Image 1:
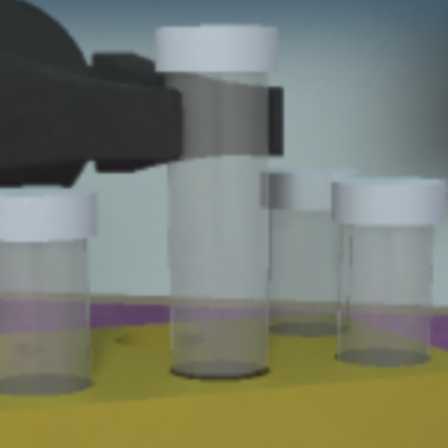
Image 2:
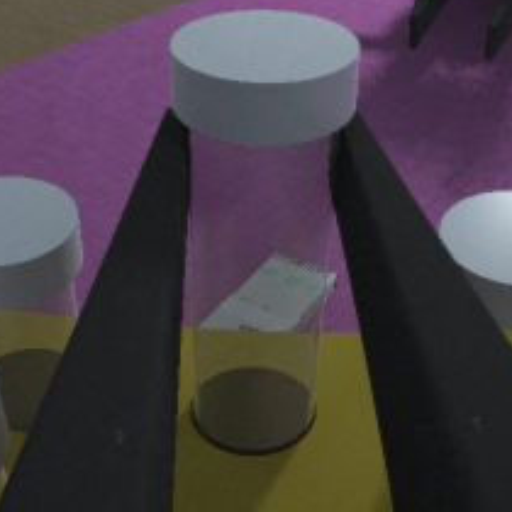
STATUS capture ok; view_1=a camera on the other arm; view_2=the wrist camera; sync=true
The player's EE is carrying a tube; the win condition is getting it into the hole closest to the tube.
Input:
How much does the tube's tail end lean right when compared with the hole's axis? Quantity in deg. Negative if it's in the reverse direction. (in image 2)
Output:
1
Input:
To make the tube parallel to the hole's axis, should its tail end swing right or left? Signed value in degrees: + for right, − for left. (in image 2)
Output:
-1
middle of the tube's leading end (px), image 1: (219, 369)
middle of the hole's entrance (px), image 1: (220, 370)
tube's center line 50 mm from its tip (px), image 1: (217, 154)
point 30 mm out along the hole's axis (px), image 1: (219, 243)
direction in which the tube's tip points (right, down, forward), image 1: [0.01, 0.96, 0.28]
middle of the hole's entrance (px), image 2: (252, 409)
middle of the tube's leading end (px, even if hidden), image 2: (253, 408)
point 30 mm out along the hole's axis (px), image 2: (255, 296)
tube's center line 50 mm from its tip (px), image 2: (261, 201)
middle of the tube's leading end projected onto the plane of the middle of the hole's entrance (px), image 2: (253, 409)
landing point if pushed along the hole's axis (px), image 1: (219, 370)
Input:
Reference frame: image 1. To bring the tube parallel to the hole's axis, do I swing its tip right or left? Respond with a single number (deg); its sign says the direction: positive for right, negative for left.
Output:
0
